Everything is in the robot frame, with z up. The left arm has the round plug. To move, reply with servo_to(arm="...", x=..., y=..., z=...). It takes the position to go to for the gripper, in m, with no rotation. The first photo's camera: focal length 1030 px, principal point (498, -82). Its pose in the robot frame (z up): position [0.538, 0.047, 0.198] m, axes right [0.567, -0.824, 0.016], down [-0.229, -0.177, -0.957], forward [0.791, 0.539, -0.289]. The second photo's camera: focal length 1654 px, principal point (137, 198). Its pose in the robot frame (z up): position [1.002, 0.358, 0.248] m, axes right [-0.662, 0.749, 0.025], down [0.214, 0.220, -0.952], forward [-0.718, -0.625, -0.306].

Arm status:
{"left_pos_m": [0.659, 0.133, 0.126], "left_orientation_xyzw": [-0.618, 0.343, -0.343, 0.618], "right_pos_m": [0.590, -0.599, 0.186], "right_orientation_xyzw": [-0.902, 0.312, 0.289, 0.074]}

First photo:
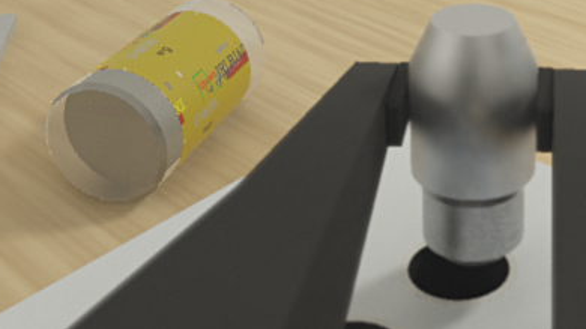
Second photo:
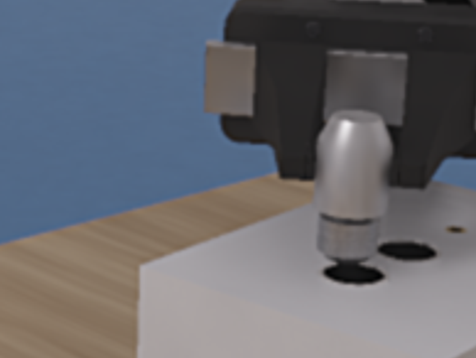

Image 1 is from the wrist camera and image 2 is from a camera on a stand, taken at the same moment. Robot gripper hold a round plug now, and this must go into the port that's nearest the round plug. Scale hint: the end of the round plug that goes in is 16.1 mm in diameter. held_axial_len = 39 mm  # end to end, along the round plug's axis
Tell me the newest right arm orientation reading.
[-0.902, 0.312, 0.289, 0.074]

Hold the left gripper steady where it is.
servo_to(arm="left", x=0.659, y=0.133, z=0.126)

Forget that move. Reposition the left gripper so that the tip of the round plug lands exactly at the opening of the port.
servo_to(arm="left", x=0.658, y=0.135, z=0.121)
